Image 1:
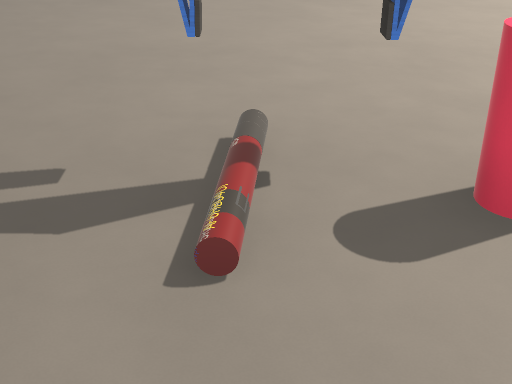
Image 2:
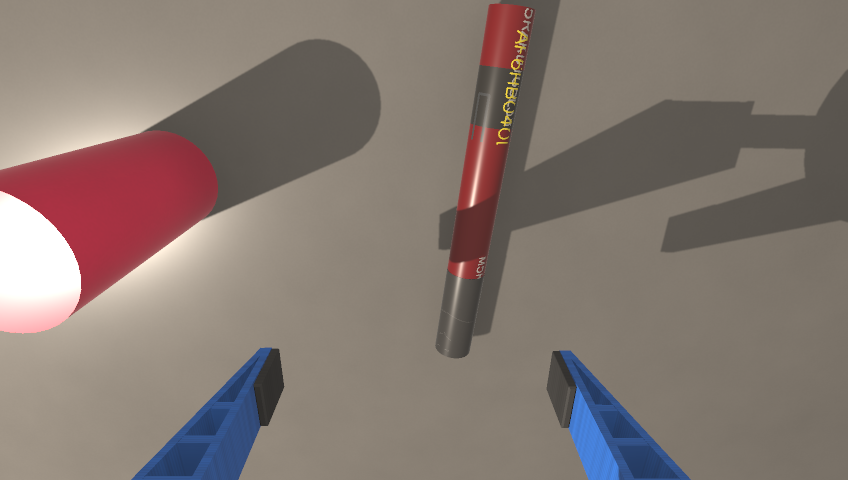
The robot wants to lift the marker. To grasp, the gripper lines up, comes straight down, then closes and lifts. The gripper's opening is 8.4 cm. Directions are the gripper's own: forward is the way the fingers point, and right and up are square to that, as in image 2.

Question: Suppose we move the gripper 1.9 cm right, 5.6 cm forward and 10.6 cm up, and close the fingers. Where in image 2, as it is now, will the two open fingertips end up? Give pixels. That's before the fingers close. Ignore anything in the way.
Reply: [351, 6] and [598, 11]

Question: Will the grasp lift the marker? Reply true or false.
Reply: true

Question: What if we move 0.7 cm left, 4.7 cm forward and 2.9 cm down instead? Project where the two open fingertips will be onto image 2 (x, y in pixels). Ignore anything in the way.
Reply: [305, 351] and [495, 353]

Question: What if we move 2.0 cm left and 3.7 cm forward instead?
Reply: [259, 304] and [472, 307]

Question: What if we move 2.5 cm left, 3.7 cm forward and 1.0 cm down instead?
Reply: [248, 326] and [458, 328]

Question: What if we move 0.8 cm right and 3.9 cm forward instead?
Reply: [331, 303] and [542, 305]

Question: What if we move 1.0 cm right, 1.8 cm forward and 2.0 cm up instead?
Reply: [321, 284] and [570, 287]

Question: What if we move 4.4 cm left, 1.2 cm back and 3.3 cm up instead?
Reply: [82, 292] and [408, 296]

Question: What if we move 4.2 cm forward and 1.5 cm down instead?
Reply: [315, 329] and [516, 331]
